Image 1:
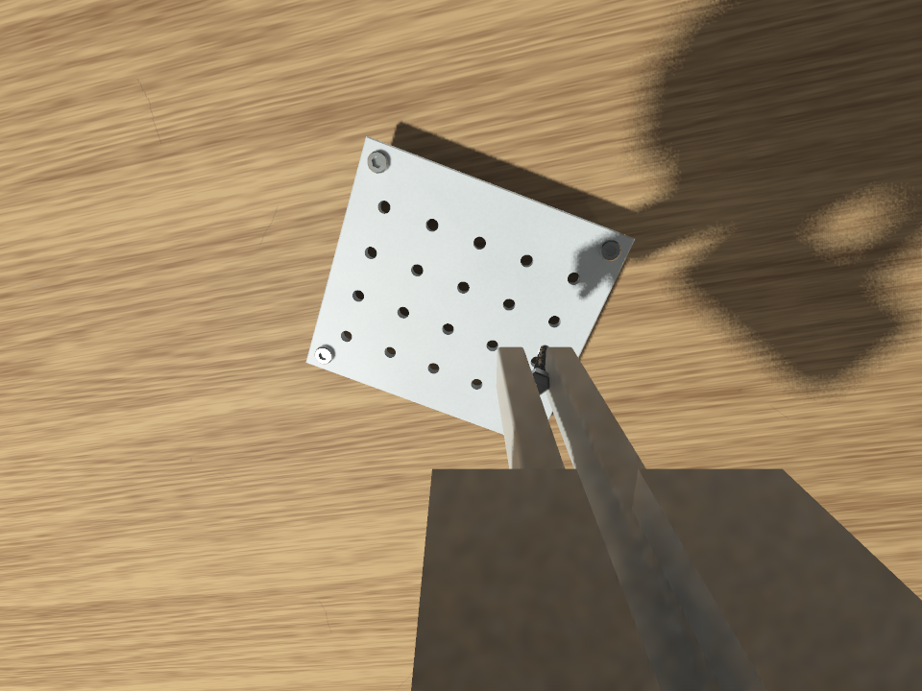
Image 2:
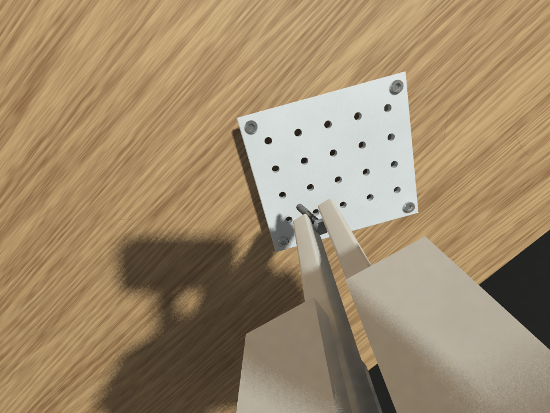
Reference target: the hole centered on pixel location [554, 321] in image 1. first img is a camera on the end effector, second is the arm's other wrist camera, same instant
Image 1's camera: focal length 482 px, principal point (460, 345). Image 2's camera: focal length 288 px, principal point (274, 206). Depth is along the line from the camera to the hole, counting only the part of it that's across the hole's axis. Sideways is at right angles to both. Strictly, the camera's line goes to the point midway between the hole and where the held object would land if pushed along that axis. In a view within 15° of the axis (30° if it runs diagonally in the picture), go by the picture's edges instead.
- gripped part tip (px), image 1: (544, 350)
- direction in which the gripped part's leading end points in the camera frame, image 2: [-0.23, -0.28, 0.93]
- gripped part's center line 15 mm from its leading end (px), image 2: (311, 218)
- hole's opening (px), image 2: (282, 195)
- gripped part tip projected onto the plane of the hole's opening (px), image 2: (290, 189)
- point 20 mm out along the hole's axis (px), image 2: (287, 208)
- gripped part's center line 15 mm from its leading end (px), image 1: (540, 368)
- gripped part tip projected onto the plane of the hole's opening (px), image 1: (538, 321)
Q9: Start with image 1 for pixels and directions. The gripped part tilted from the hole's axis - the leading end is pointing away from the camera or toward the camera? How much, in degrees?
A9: 5° away
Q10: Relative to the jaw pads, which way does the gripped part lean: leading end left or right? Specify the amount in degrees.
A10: 13° right
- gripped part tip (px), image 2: (299, 206)
